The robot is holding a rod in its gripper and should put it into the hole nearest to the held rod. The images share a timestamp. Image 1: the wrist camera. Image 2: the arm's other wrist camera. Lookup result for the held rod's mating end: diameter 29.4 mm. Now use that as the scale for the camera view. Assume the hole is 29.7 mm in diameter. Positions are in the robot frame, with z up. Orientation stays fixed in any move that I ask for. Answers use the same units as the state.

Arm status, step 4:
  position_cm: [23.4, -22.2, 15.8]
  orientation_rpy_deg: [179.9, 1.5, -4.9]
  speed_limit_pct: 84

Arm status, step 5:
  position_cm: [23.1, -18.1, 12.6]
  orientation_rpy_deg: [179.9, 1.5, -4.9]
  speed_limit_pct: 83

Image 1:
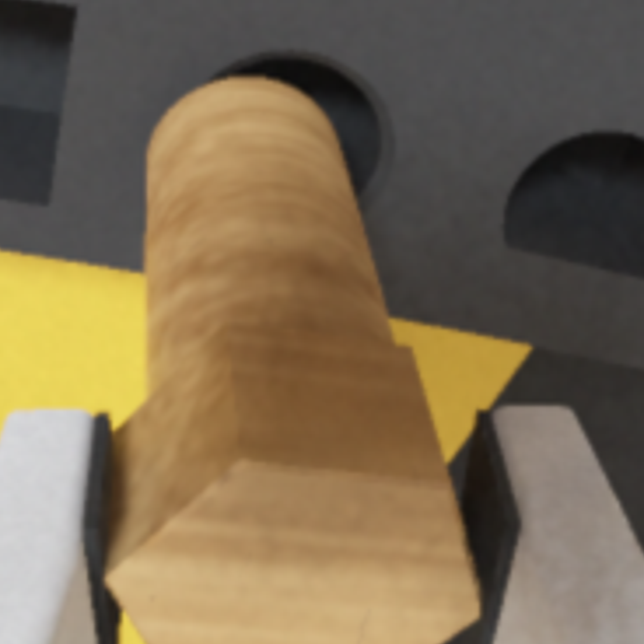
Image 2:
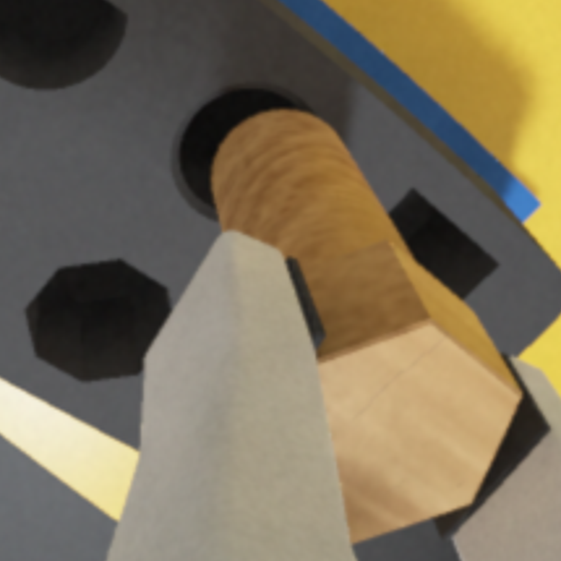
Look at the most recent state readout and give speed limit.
83%
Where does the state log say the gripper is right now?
[23.1, -18.1, 12.6]
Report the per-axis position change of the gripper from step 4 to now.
[-0.3, 4.1, -3.2]
